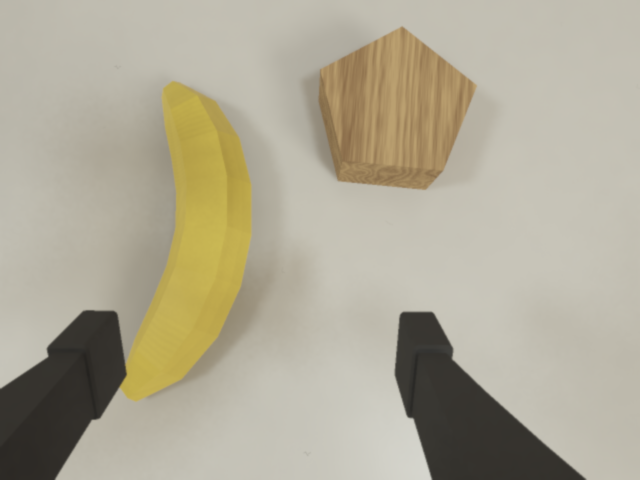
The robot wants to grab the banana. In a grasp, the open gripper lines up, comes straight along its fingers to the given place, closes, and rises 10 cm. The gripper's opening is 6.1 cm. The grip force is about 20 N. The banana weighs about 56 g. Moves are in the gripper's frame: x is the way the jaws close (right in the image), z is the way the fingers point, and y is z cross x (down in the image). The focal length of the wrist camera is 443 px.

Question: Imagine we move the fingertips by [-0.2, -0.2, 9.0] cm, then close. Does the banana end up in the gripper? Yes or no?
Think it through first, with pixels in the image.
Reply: Open fingertips: [203, 217] and [350, 218]
Their height above the table: 0.4 cm
Way in: a finger hits the banana at [176, 261].
Answer: No
